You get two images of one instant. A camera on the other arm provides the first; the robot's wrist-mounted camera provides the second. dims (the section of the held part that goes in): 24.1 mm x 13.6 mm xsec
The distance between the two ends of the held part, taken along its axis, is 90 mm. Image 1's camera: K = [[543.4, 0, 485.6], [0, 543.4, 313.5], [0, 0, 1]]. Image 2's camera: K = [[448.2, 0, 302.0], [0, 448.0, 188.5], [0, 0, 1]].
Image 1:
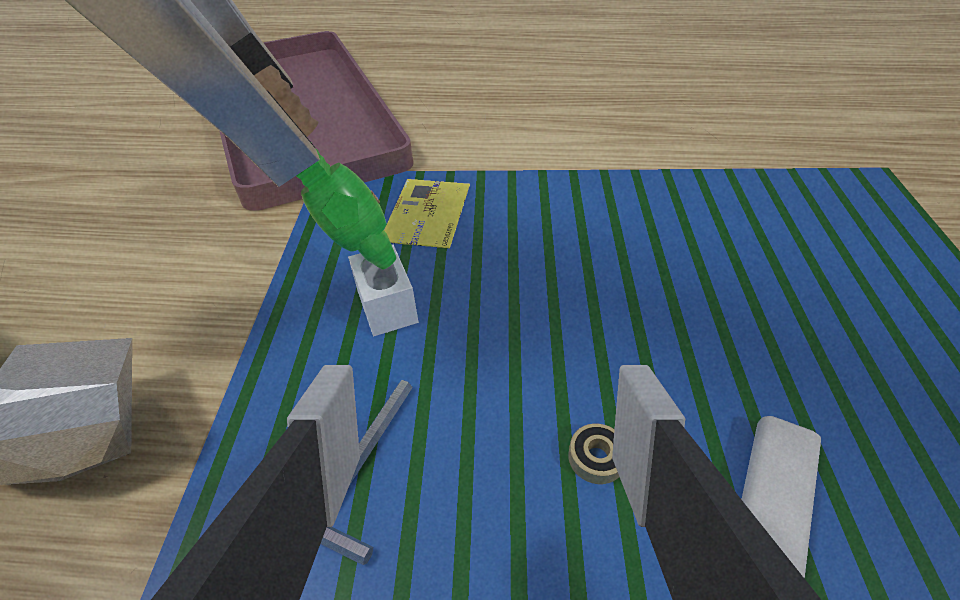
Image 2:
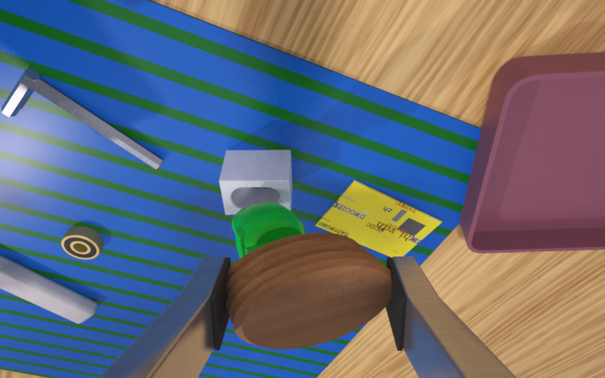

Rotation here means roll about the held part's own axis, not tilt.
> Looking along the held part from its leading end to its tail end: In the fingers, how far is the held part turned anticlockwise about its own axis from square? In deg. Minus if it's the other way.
-5
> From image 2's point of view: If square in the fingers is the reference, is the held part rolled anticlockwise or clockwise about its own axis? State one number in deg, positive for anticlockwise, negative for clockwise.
5
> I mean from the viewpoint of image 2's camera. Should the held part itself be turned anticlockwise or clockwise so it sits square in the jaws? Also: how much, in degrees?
Clockwise, 5 degrees
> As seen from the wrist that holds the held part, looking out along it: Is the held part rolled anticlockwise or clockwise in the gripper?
Anticlockwise
